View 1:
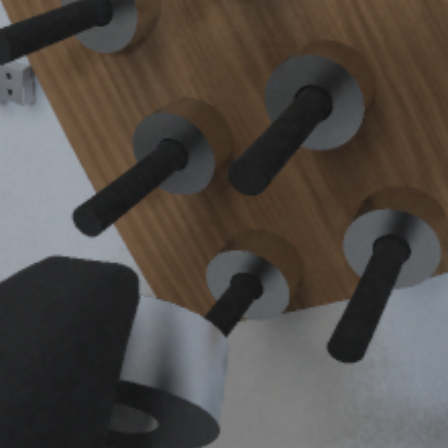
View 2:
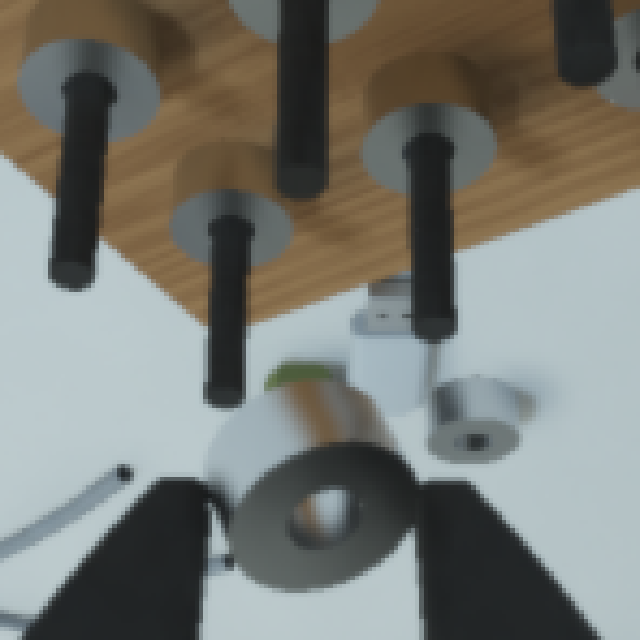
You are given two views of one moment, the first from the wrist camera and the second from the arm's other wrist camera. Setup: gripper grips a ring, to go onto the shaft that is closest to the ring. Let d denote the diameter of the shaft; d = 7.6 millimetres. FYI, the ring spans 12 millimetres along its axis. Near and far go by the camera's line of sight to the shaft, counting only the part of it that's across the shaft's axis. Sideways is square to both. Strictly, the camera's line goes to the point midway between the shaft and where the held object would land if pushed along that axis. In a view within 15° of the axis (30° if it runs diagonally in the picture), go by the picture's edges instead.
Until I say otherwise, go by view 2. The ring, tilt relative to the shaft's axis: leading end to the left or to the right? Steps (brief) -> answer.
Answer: Leading end at x=296, y=456
10 mm back along its center line: x=320, y=509
If it were straight, that would be at x=295, y=529
The difference has a component of 25.2 px to the right
At about 8.44 px/mm, that's 25.2 / 8.44 = 3.0 mm
Its back end leans asin(3.0 / 10) = 17° that way, so its leading end points to the left
Final answer: Left
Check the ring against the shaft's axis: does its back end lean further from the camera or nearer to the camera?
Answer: Nearer
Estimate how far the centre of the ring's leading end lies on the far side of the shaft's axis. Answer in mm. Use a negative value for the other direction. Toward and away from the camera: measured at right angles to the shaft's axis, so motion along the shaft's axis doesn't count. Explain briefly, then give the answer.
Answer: View 2: leading end at x=296, y=456, shaft at x=301, y=182
View 1: leading end at x=134, y=338, shaft at x=247, y=178
Let g be the gap along the axis, d the offset away from view 2's camera, and s the offset to the right in view 2
s ≈ -0.1 mm
In view 2 it looks 32.3 mm out along the axis: 0.76 g + 0.65 d = 32.3
In view 1 it looks 4.2 mm across the axis (right is positive): -0.84 d + 0.54 s = 4.2
Solving: g = 46.8 mm, d = -5.1 mm
Final answer: -5.1
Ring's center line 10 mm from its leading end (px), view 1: x=120, y=404
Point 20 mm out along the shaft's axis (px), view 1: x=196, y=231
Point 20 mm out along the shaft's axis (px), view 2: x=299, y=300
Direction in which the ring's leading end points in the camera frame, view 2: [-0.28, -0.69, 0.66]
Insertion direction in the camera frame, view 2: [0.02, -0.91, 0.41]
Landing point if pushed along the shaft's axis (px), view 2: x=300, y=158
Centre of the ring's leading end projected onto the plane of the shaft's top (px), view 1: x=273, y=183
